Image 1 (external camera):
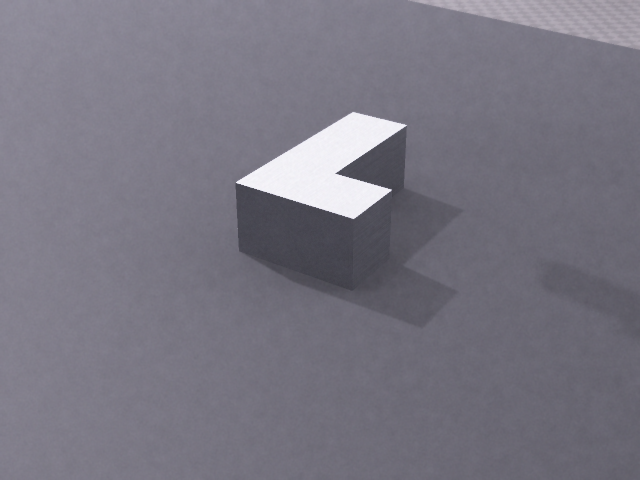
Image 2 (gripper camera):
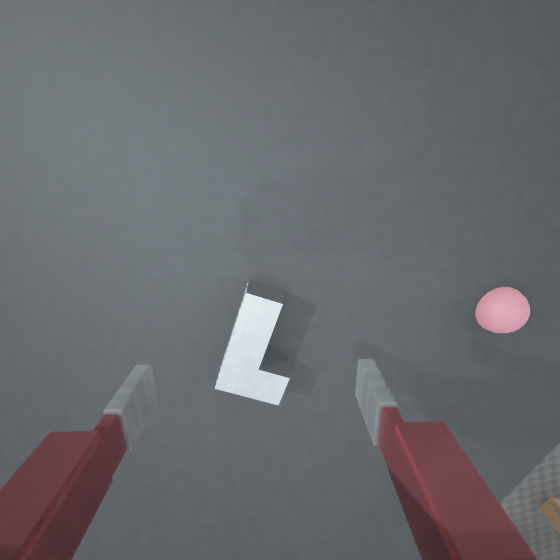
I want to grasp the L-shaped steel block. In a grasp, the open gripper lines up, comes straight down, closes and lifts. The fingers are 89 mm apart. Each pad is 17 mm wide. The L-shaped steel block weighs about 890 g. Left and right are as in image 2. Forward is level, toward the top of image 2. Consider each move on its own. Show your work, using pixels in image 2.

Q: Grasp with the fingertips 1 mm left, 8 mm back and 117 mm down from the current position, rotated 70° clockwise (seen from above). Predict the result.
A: Open fingertips: (242, 245) and (282, 341)
Their height above the table: 18 mm
Way in: clear.
The fingers overlap it by 15 mm from their tips.
They meet a corner or a slope.
That's too steep for friction to hold.
Answer: It slips out as the fingers close.

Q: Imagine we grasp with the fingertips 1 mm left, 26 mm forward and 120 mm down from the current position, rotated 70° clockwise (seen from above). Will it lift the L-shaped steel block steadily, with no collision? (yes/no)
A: Open fingertips: (239, 199) and (281, 303)
Their height above the table: 15 mm
Way in: a finger hits the L-shaped steel block at (271, 316).
Answer: no

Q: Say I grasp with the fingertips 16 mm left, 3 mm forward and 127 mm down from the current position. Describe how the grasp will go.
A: Open fingertips: (191, 281) and (299, 278)
Their height above the table: 8 mm
Way in: clear.
The fingers overlap it by 25 mm from their tips.
They meet a corner or a slope.
That's too steep for friction to hold.
Answer: It slips out as the fingers close.

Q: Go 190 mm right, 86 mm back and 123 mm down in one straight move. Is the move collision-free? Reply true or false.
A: Path of the gripper's tip: (256, 380) to (472, 370)
Height above the table: 135 mm to 11 mm
Nothing is in the way.
Answer: true

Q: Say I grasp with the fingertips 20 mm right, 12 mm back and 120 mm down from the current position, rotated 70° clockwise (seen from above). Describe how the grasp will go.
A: Open fingertips: (268, 250) and (305, 344)
Their height above the table: 15 mm
Way in: clear.
The fingers overlap it by 18 mm from their tips.
They meet a corner or a slope.
That's too steep for friction to hold.
Answer: It slips out as the fingers close.

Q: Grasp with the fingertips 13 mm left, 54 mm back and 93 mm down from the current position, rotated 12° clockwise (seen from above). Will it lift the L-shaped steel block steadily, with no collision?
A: Open fingertips: (190, 353) and (302, 371)
Their height above the table: 41 mm
Way in: clear.
Between the pads: nothing. They close 9 mm short of it.
Answer: No
